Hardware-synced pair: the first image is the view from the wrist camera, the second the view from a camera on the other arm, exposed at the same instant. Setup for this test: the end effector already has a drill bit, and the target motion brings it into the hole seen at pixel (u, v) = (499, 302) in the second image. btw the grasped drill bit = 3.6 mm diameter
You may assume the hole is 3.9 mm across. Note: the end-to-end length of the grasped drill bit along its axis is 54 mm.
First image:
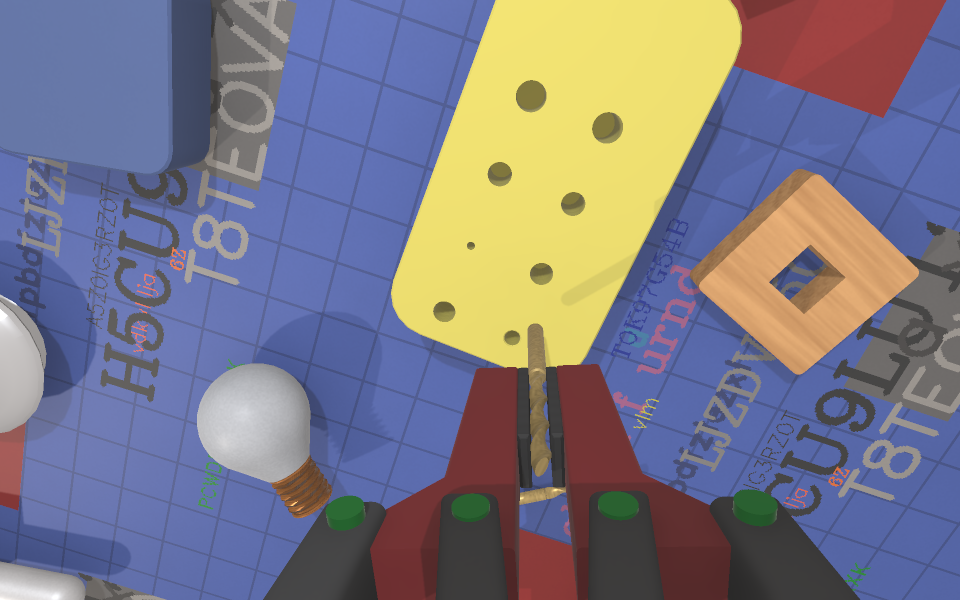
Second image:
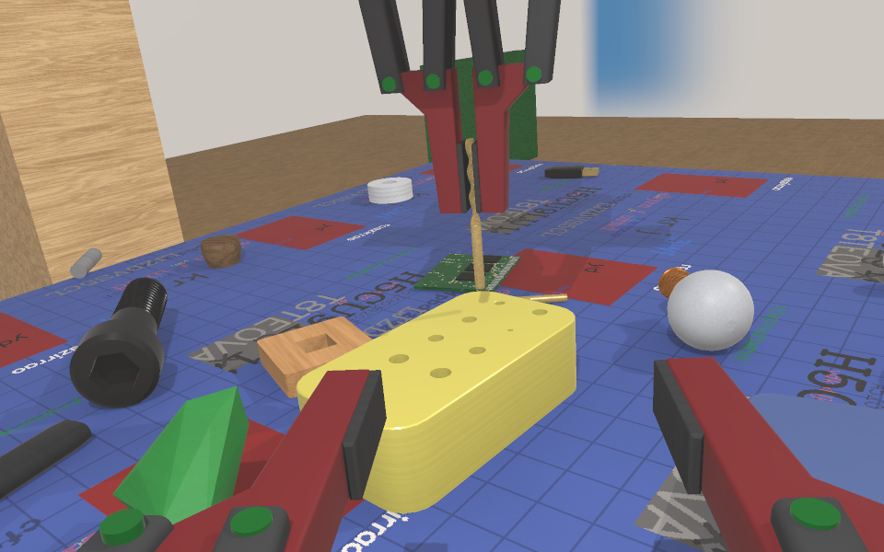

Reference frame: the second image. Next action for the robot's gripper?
Shift the drill bit 6.7 mm right and 3.7 mm away from the camera. Then push it straight in.
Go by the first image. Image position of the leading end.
x=535, y=330
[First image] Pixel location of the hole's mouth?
x=512, y=338
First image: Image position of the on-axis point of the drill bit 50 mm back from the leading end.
x=541, y=453
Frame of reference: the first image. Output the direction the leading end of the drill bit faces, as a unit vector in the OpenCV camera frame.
[0.08, -0.33, 0.94]
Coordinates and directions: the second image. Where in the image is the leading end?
x=480, y=288
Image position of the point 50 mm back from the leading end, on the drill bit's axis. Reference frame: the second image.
x=470, y=149
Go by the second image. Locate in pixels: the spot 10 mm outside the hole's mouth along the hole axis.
x=498, y=277
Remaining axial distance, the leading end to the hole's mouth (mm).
7.7 mm
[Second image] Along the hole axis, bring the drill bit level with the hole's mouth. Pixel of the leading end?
x=481, y=307
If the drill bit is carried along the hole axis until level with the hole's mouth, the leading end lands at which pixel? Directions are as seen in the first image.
x=534, y=317
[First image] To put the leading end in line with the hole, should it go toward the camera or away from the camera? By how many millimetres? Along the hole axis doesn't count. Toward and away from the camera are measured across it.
Away, 5.4 mm
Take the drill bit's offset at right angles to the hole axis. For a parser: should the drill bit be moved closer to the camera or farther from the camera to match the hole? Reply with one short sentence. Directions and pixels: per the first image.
It should be moved farther from the camera.
